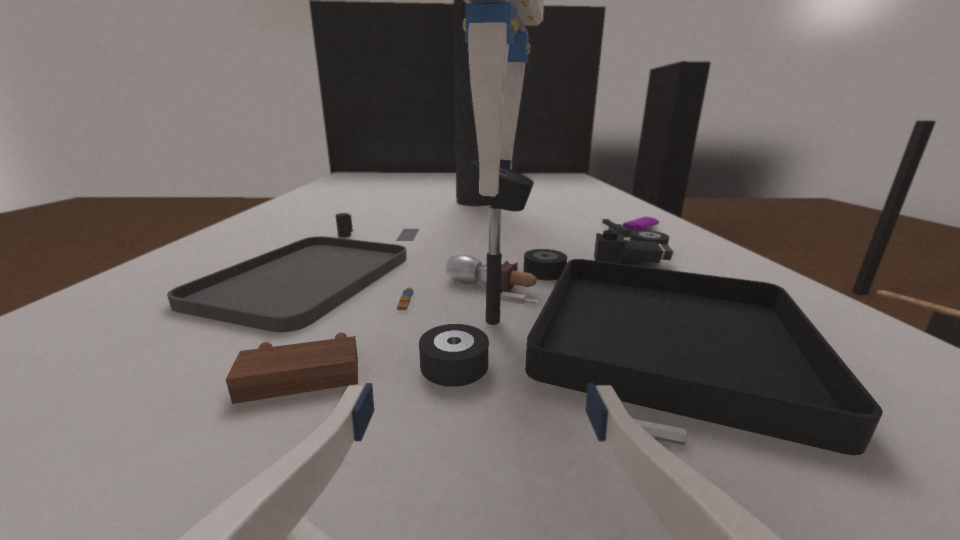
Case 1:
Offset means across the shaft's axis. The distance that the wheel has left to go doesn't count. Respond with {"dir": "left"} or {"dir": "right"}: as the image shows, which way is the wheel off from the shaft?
{"dir": "left"}

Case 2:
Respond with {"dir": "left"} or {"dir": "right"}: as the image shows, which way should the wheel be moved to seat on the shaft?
{"dir": "right"}

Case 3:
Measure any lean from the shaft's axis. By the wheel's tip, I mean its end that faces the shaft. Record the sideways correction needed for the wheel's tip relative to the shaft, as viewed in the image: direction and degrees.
Right, 18°

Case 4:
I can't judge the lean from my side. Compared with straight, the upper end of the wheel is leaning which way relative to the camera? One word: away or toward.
toward
